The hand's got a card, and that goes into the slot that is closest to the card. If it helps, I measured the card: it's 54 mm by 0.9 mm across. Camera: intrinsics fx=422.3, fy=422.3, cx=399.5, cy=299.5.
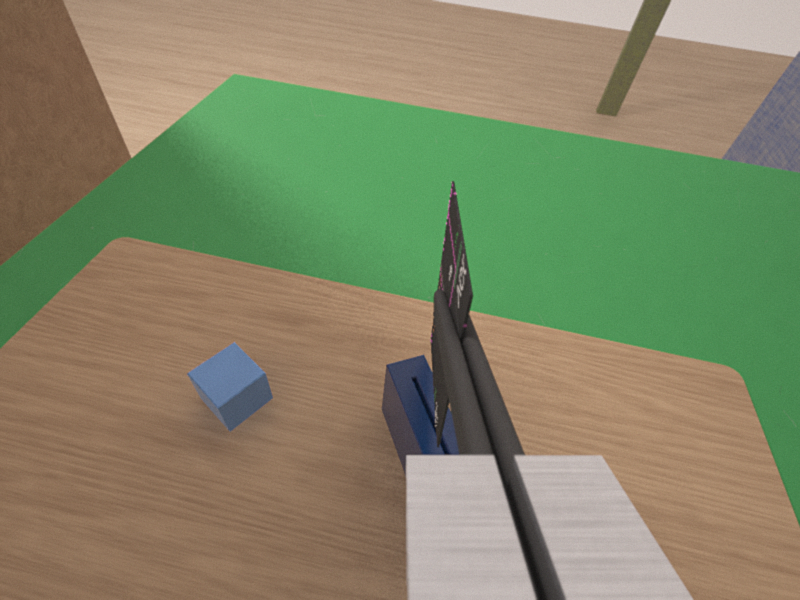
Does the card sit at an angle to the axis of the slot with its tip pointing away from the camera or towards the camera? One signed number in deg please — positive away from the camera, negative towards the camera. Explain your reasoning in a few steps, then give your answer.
If it were straight, the card would be seen about 31° from end-on
It's seen about 33° from end-on
Its top leans 33 - 31 = 2° away from the camera, so its tip points towards the camera
=> -2
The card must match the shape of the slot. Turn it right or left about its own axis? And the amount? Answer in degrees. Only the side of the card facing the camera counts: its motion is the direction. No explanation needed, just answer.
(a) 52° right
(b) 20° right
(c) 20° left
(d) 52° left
b
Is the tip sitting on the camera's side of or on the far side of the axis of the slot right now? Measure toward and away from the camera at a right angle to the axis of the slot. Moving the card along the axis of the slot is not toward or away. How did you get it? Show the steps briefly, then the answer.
Tip at (434, 388), slot at (437, 431)
Gap along the axis ≈ 8.2 mm
Pushed straight in, it lands at (431, 397)
Its miss has a component of 29.9 px away from the camera
Scale that way ≈ 2.06 px/mm
Offset = 29.9 / 2.06 = 14.5 mm
=> far side
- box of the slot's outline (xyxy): [412, 377, 467, 495]
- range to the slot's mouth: 19.1 cm
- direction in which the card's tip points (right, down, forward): [-0.03, 0.69, 0.72]
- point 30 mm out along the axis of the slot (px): (449, 397)
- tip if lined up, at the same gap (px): (440, 422)
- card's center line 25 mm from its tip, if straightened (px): (443, 356)
